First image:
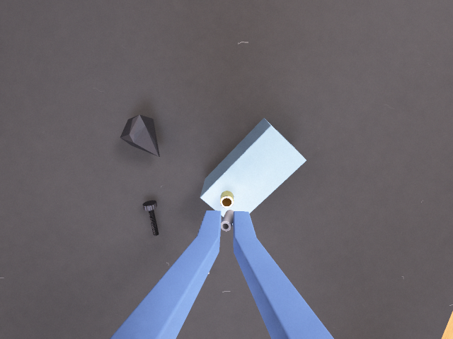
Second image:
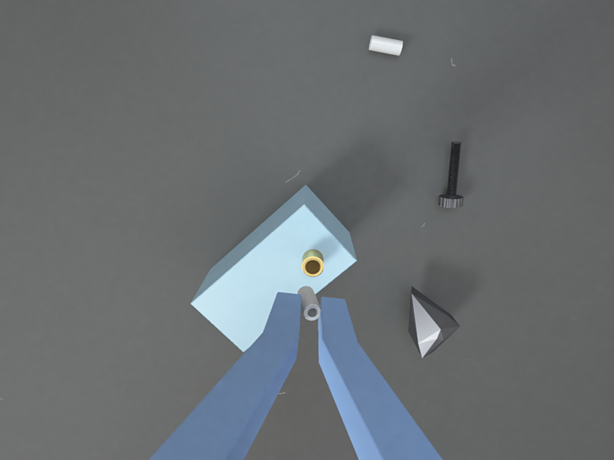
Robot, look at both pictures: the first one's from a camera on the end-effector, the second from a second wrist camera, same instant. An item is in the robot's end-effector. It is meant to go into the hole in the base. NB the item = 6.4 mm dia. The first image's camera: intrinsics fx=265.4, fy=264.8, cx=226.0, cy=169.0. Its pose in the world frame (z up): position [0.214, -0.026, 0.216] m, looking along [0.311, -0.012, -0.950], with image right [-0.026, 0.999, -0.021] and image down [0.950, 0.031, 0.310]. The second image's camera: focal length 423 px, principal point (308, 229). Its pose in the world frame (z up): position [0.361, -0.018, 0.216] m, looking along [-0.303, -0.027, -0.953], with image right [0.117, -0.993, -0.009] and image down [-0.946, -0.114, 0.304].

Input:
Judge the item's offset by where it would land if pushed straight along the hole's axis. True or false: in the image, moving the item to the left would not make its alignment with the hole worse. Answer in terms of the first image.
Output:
True
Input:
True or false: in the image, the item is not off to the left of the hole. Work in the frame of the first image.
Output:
True
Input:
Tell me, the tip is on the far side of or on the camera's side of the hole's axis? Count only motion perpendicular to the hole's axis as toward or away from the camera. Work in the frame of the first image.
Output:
camera's side
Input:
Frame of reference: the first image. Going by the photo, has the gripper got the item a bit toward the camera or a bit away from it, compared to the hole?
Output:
A bit toward the camera, 2.1 mm.
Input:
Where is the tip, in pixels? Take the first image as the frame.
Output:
(230, 214)
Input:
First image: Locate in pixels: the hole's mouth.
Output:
(226, 202)
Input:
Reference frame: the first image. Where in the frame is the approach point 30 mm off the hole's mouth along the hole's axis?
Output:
(225, 224)
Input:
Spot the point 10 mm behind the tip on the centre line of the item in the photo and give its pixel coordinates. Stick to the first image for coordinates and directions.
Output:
(227, 222)
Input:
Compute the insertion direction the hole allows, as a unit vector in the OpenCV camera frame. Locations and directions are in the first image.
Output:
[0.02, -0.31, 0.95]
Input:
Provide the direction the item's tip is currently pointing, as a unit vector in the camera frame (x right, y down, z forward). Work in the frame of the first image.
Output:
[0.21, -0.30, 0.93]
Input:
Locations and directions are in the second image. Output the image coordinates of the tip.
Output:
(305, 293)
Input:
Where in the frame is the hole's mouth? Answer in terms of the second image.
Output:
(312, 267)
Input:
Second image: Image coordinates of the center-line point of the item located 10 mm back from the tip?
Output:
(310, 306)
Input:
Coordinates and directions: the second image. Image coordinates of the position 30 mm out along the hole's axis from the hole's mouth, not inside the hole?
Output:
(312, 299)
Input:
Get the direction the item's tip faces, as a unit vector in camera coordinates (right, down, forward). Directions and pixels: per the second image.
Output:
[-0.18, -0.32, 0.93]
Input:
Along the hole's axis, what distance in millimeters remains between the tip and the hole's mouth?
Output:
21.4 mm
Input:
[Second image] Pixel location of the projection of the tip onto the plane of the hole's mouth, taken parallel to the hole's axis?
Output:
(306, 270)
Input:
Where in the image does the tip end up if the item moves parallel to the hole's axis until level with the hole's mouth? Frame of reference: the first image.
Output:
(230, 199)
